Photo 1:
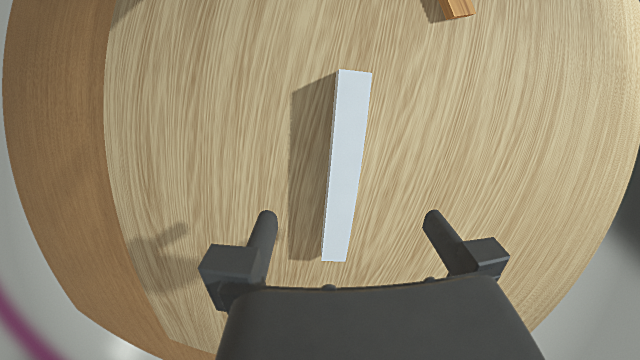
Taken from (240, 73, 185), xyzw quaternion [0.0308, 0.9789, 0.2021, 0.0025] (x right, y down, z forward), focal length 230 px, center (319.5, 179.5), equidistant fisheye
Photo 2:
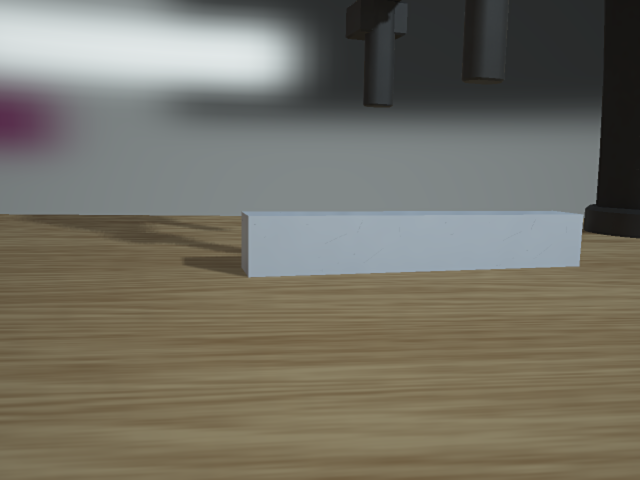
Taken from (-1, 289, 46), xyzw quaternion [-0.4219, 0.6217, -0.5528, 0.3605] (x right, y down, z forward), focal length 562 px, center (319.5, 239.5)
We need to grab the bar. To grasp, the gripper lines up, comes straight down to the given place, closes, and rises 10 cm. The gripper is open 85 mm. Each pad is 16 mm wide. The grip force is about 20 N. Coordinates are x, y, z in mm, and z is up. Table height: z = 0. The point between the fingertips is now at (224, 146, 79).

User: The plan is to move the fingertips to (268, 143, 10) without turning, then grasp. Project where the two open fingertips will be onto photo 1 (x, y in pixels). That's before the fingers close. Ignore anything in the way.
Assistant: (240, 175) and (340, 176)

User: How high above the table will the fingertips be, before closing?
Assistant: 10 mm

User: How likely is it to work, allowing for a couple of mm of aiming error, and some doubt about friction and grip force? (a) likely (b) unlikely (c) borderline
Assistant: b
